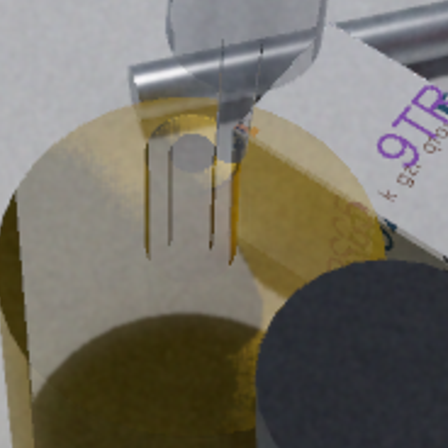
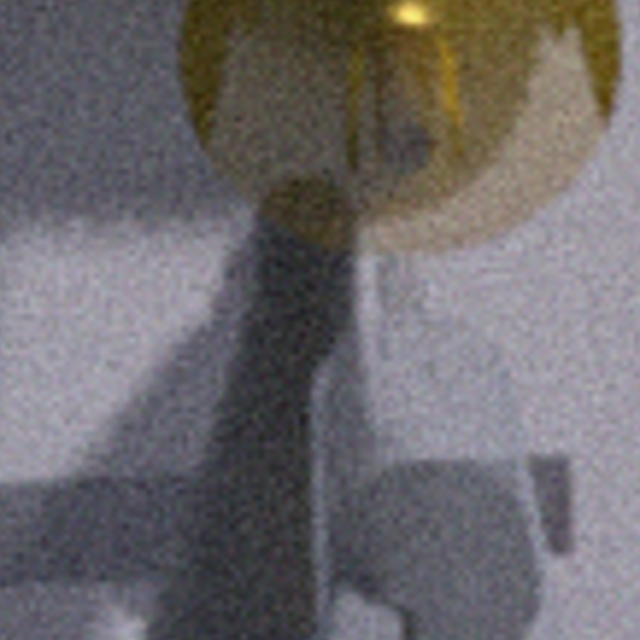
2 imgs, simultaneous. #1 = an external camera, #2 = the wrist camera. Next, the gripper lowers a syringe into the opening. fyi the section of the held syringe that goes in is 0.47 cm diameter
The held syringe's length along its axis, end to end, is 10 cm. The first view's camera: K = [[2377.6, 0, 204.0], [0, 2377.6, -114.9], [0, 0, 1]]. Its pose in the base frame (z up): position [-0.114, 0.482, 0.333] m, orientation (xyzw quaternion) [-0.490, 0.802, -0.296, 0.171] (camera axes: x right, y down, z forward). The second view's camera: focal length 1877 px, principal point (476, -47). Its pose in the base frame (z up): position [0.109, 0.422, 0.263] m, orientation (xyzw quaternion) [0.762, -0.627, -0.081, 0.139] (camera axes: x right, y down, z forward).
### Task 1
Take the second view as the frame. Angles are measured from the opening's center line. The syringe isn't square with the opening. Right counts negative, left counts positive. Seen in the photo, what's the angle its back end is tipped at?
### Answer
-3°

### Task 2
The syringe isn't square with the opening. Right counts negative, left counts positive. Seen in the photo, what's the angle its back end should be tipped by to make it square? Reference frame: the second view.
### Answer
3°

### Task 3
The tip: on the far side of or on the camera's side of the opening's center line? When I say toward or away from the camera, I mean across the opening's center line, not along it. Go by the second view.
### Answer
Far side
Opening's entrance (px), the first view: (192, 153)
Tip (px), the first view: (230, 150)
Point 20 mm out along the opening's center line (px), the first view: (195, 58)
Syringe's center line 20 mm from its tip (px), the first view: (242, 48)
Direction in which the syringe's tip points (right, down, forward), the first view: [-0.05, 0.66, 0.75]
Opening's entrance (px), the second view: (405, 148)
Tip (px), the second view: (397, 270)
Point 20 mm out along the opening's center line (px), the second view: (408, 236)
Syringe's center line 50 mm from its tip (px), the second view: (435, 591)
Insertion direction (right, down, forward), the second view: [-0.05, -0.31, 0.95]
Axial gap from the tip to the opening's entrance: 11.3 mm
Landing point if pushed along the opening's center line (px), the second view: (396, 219)
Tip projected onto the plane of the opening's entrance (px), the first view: (228, 201)

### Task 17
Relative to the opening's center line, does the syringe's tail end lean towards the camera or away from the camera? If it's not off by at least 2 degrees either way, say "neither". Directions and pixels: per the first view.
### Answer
neither

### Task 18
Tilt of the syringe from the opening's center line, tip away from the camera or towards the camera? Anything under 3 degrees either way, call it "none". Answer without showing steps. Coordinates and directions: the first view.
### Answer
none
